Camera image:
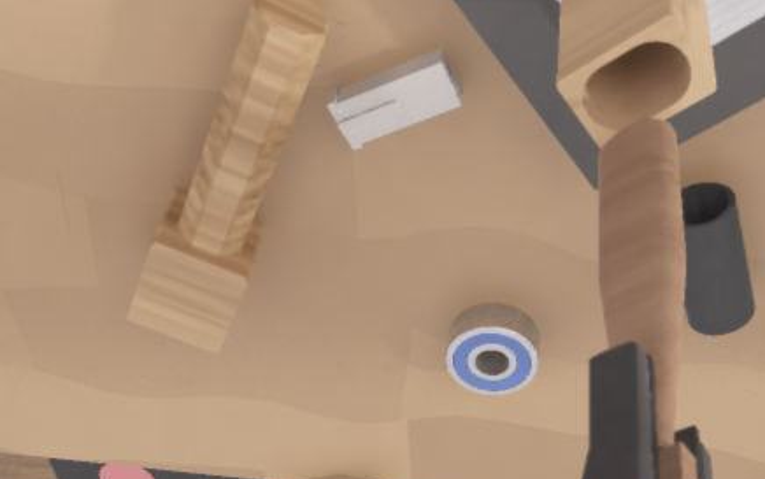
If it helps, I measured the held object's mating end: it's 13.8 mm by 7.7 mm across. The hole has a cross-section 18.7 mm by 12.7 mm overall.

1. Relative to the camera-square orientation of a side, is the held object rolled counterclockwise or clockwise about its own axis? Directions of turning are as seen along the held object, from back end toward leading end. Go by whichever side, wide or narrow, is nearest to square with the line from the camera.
counterclockwise
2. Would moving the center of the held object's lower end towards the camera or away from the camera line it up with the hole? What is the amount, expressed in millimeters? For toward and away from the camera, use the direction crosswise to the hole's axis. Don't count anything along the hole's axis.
towards, 8.5 mm
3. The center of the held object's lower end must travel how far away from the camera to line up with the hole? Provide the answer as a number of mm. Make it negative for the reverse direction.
-8.5
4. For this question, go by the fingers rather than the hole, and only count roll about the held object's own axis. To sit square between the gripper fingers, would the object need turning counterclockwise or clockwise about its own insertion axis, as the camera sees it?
Clockwise
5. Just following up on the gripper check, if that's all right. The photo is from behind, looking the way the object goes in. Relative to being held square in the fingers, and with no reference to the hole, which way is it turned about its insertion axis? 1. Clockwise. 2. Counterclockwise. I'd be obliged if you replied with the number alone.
2
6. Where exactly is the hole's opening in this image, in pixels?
[636, 86]
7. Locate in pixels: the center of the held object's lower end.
[636, 134]
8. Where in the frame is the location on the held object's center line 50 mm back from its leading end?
[644, 332]
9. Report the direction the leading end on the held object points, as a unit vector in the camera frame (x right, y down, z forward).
[0.08, -0.77, 0.64]
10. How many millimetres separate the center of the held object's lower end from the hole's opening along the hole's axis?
0.8 mm
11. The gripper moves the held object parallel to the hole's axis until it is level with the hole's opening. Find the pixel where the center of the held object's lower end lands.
[636, 132]
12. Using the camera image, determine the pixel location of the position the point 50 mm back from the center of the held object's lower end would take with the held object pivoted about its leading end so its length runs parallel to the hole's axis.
[643, 332]
